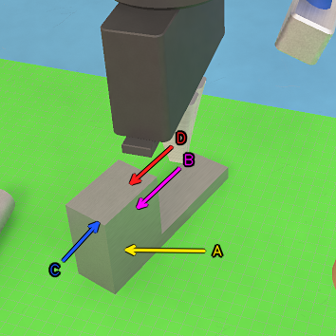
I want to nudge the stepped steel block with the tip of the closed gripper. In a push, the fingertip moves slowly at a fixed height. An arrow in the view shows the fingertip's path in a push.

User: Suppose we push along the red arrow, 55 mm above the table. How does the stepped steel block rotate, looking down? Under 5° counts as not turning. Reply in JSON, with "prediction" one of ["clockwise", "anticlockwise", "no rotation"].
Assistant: {"prediction": "no rotation"}
